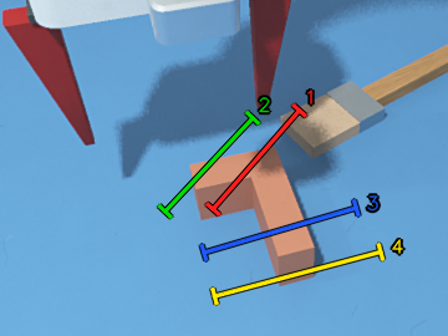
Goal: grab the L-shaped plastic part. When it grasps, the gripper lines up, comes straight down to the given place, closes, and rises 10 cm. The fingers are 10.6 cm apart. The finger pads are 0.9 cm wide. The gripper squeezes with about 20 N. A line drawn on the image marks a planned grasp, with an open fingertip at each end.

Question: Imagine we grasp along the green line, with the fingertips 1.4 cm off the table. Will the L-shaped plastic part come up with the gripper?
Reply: No.
